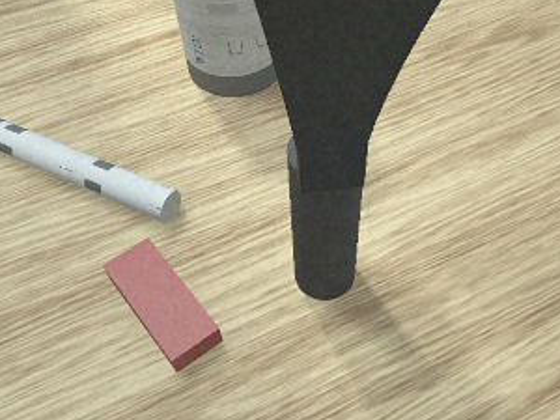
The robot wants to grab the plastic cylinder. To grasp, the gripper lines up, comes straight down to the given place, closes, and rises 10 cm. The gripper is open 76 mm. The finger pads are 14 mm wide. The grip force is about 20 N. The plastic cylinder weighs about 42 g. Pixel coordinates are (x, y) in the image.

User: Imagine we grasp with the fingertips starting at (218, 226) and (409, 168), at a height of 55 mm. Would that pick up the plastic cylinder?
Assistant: Yes.
